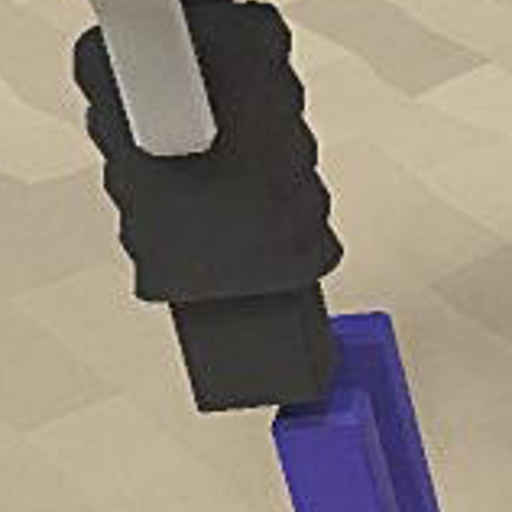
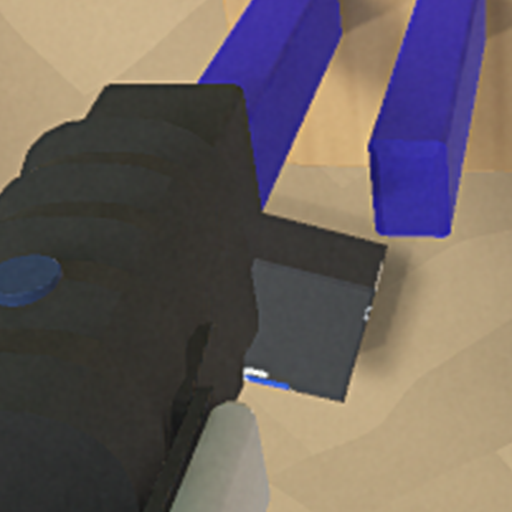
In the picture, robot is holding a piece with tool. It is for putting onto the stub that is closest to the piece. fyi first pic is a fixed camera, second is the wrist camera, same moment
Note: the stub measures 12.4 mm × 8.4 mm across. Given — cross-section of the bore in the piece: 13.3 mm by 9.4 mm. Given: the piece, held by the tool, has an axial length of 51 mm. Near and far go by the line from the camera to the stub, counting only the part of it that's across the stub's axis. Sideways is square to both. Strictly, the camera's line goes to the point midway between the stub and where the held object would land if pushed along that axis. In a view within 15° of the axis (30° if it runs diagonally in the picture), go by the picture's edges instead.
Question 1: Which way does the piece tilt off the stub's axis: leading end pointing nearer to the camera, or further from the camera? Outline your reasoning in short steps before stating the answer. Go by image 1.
Leading end at (269, 386)
30 mm back along its center line: (215, 181)
If it were straight, that would be at (213, 189)
The difference has a component of 8.5 px further from the camera
At about 3.25 px/mm, that's 8.5 / 3.25 = 2.6 mm
Its back end leans asin(2.6 / 30) = 5° that way, so its leading end points nearer to the camera
So: nearer
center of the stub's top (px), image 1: (317, 403)
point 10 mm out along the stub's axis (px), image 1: (299, 340)
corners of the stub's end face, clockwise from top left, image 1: (284, 395), (357, 388), (350, 412), (276, 419)
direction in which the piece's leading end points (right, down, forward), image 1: [0.12, 0.86, 0.49]
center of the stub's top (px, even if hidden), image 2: (205, 190)
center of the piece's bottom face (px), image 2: (187, 159)
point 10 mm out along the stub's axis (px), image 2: (177, 242)
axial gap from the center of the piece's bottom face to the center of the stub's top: 3.5 mm
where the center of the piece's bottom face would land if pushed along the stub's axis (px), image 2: (197, 142)
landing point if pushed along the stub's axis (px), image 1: (275, 407)
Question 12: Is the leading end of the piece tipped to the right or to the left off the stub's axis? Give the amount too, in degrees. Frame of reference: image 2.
left, 4 degrees
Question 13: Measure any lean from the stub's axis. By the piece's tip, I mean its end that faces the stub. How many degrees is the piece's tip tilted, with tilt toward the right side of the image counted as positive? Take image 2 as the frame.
-4°
